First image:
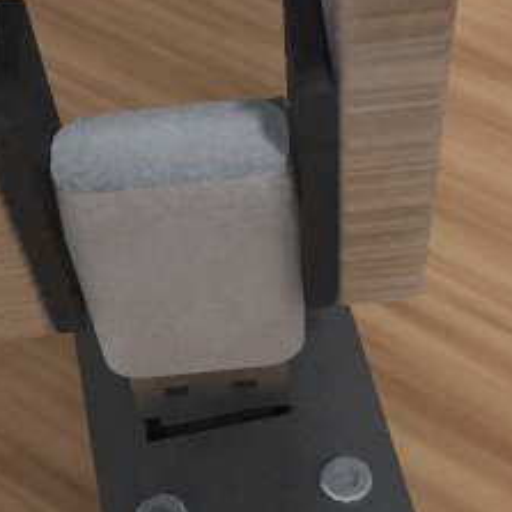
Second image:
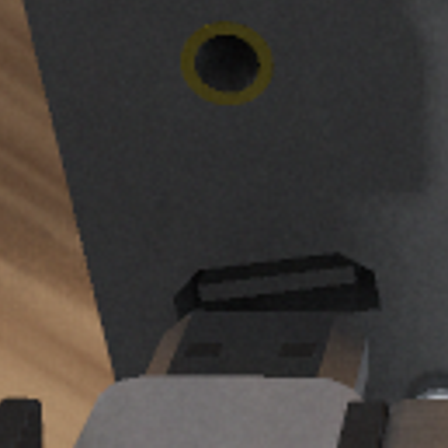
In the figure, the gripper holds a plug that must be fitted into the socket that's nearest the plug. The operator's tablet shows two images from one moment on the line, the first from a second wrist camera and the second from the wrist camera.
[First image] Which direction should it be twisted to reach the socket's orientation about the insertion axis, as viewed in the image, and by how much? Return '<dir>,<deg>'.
counterclockwise,8

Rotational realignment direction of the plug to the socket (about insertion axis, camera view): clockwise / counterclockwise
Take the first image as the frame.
counterclockwise

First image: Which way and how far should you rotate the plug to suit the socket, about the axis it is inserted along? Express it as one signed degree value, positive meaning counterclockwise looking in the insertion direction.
+8°

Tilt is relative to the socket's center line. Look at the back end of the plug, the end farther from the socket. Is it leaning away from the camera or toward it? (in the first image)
Away

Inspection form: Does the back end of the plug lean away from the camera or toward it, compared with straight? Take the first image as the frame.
The back end leans 4° away from the camera.

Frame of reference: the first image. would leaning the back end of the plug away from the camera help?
no

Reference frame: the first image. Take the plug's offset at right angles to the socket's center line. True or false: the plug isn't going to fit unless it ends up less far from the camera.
False

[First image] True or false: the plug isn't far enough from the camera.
True

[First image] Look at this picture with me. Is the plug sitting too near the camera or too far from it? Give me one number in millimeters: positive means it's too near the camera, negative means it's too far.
+1 mm
